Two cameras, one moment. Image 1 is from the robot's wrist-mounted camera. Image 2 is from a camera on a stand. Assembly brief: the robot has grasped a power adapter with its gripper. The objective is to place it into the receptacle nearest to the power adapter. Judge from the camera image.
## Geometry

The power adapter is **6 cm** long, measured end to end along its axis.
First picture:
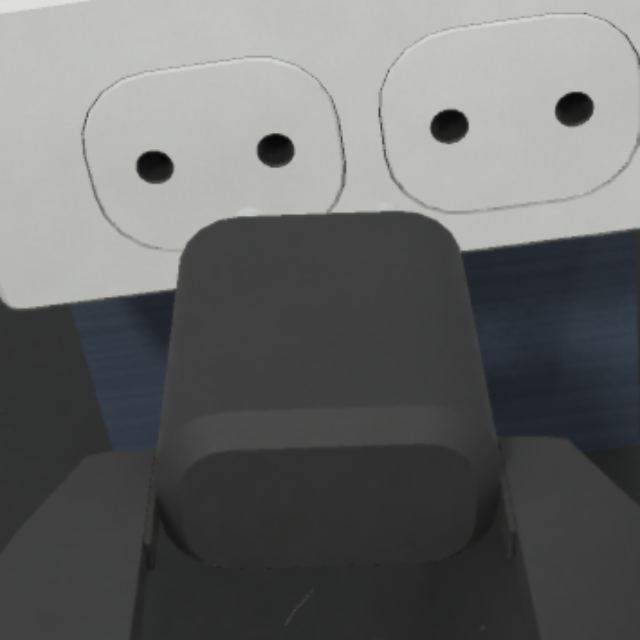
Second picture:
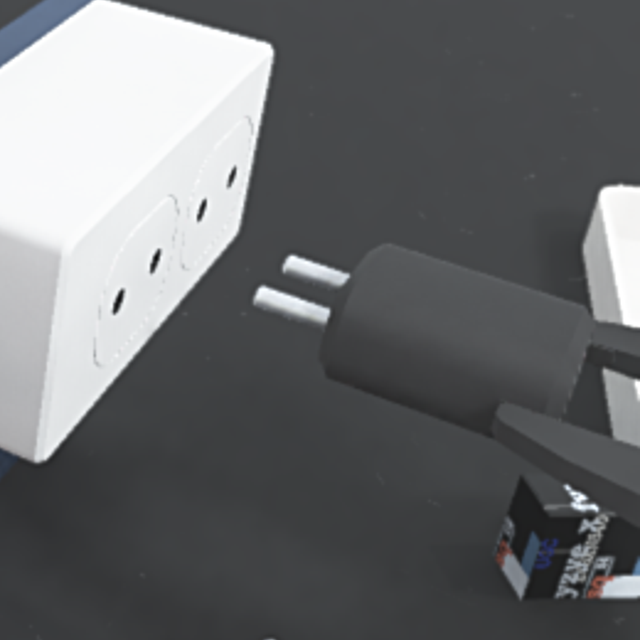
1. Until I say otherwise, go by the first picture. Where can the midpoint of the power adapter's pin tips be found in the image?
(318, 215)
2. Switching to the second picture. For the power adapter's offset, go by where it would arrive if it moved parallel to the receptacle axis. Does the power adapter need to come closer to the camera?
Yes.
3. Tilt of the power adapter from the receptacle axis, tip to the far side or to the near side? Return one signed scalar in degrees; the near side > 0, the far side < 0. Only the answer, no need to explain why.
0
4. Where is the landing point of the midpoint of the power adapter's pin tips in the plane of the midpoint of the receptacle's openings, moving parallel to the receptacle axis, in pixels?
(167, 244)
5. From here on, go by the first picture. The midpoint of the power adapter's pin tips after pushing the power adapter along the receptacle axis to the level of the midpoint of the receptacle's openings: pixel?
(315, 138)
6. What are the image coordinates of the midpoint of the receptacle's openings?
(215, 159)
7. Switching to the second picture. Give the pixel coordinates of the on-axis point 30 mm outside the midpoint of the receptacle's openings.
(275, 330)
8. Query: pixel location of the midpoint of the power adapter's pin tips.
(271, 279)
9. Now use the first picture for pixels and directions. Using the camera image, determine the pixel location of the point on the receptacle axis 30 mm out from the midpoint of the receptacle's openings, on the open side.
(205, 262)
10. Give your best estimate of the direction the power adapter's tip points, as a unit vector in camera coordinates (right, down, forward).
[-0.01, -0.57, 0.82]
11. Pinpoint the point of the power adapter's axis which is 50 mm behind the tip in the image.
(326, 445)
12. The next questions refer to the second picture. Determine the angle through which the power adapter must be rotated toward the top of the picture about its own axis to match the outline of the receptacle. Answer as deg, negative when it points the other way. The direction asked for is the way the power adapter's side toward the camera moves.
-6
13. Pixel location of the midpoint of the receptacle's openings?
(137, 281)
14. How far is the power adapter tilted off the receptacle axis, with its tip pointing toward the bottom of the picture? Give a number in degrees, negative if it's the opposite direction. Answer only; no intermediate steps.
0
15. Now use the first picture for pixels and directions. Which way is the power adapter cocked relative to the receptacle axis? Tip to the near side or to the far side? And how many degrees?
0 degrees
